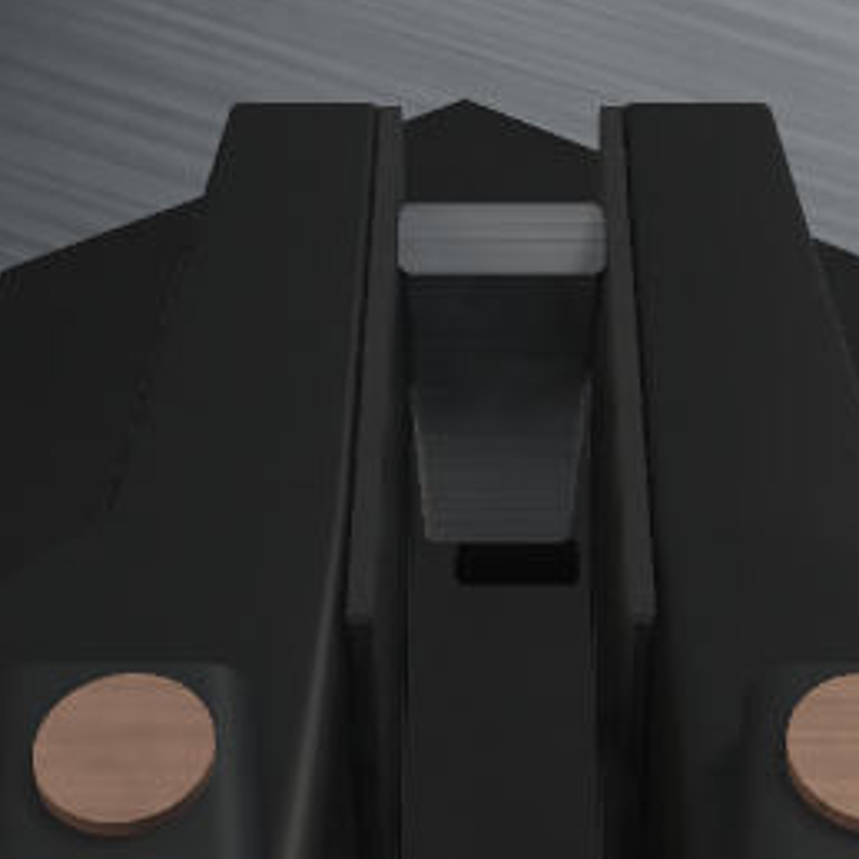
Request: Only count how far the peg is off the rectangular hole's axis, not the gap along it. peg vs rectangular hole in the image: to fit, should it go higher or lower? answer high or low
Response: high
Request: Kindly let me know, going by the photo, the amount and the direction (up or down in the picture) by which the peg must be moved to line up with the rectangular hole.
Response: Up, 2.5 mm
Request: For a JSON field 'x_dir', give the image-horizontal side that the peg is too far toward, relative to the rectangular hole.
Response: left
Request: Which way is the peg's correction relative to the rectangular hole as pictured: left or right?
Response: Right
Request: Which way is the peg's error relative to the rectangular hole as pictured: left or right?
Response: Left
